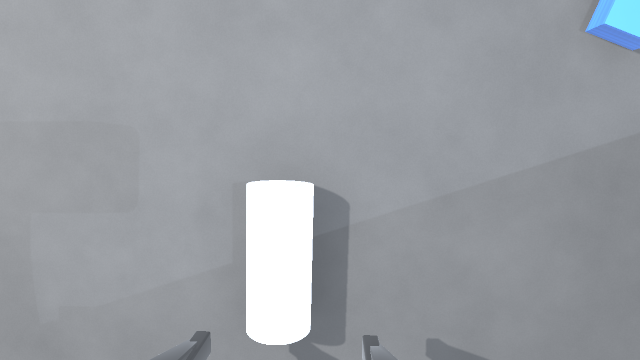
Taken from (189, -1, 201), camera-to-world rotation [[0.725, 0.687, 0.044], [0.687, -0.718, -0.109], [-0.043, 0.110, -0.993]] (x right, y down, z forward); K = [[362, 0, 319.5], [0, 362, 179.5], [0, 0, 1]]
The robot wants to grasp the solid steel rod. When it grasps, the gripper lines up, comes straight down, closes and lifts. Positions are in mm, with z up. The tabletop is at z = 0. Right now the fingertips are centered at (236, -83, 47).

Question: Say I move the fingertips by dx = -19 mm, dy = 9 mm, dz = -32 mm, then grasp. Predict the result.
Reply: It's held firmly, and lifts cleanly.
